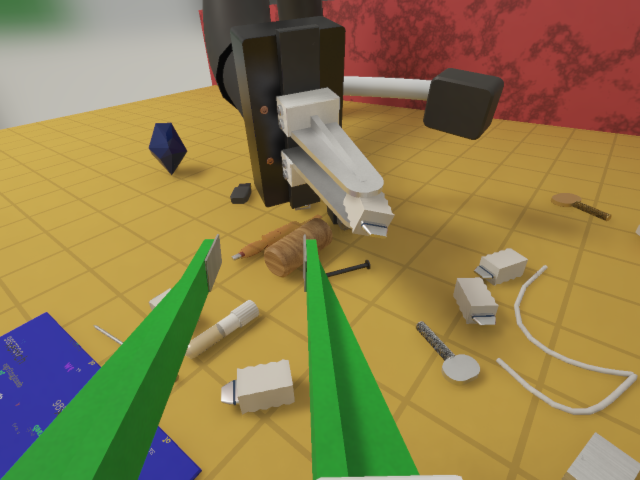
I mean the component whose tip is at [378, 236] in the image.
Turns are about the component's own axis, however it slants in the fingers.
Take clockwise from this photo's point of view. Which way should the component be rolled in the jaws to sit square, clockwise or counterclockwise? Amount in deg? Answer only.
19 degrees counterclockwise

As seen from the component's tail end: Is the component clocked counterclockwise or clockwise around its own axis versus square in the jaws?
counterclockwise
